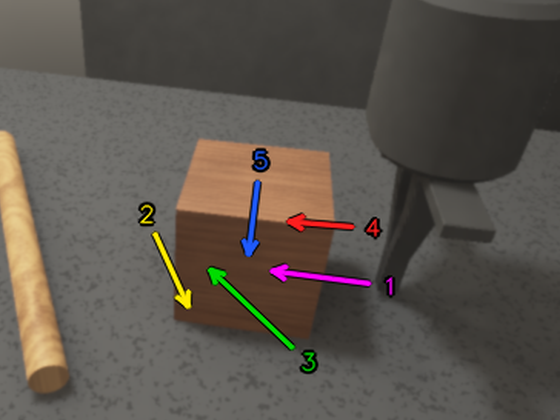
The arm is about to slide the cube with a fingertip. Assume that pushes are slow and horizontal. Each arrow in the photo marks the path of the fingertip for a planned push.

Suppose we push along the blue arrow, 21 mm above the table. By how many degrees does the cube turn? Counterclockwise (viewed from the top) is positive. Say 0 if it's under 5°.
0
